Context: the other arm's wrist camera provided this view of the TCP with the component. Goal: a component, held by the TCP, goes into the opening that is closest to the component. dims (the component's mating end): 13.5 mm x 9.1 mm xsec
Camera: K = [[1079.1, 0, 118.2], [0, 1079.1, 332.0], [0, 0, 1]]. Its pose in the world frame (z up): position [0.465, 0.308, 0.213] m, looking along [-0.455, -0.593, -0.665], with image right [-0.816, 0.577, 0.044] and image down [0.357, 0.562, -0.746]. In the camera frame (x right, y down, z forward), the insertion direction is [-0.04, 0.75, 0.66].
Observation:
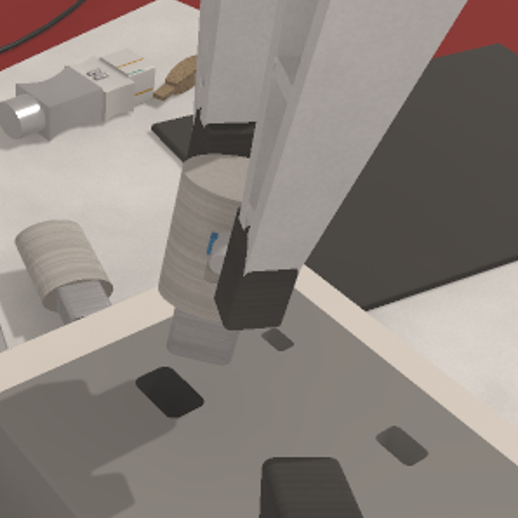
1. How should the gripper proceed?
Swing the component's top 5° to the left and 7° away from the viewer, pivoting on its bottom. Roll it 43° clockwise, as seen from its top. Shift the component 5.2 mm to the left and 2.4 mm toward the viewer. Then push it straight in.
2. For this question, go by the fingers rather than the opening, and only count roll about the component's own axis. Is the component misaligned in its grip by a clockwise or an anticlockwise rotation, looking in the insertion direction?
Clockwise
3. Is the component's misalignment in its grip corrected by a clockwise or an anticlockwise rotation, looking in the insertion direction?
Anticlockwise
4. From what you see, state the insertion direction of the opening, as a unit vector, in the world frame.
[0.00, 0.00, -1.00]
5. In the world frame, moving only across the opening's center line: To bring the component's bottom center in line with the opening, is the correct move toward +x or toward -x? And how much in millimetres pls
+x, 5.5 mm
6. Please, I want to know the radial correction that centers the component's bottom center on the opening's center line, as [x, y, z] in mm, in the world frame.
[5.5, -1.7, 0.0]
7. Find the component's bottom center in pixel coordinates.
[200, 344]
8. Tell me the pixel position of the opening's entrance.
[169, 391]
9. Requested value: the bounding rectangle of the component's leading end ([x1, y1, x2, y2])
[165, 321, 234, 367]
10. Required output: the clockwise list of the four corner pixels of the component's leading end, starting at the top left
[173, 321], [234, 336], [228, 367], [165, 352]
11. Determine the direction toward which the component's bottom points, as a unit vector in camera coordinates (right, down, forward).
[-0.11, 0.65, 0.75]
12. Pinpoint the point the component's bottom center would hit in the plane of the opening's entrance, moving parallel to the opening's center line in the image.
[195, 386]
